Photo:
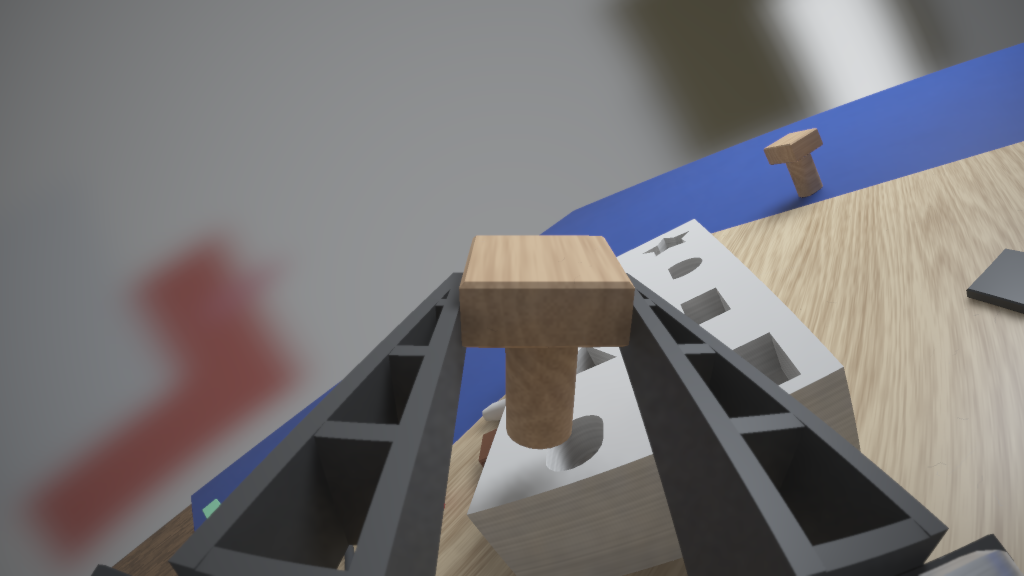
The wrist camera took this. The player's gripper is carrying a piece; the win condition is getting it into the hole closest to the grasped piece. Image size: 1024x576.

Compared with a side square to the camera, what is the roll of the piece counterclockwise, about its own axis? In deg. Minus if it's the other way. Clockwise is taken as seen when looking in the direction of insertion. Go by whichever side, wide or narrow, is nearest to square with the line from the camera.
4

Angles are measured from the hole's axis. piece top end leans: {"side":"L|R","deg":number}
{"side":"R","deg":26}

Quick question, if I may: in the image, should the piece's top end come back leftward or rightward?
It should come back 26° leftward.

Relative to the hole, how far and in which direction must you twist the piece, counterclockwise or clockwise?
Twist it 9° clockwise.

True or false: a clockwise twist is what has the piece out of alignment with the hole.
False

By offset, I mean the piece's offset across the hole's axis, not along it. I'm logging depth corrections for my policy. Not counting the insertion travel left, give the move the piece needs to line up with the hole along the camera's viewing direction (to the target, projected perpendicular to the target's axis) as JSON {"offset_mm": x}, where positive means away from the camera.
{"offset_mm": 5.6}

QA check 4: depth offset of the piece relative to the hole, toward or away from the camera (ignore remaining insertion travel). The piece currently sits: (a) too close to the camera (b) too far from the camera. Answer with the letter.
a

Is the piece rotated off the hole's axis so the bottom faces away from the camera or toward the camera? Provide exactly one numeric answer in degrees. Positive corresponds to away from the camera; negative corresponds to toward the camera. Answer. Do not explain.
17

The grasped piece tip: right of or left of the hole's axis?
Left

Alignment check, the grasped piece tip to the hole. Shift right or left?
Right

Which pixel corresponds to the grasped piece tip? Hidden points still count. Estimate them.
(538, 421)

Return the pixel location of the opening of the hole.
(574, 441)

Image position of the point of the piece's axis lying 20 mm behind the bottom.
(540, 357)

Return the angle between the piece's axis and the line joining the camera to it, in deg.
52

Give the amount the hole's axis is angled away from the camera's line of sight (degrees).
60

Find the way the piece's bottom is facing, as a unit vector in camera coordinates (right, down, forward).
[0.00, 0.92, 0.39]

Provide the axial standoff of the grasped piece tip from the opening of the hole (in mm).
14.5

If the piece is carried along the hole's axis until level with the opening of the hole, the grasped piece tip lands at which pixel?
(562, 460)
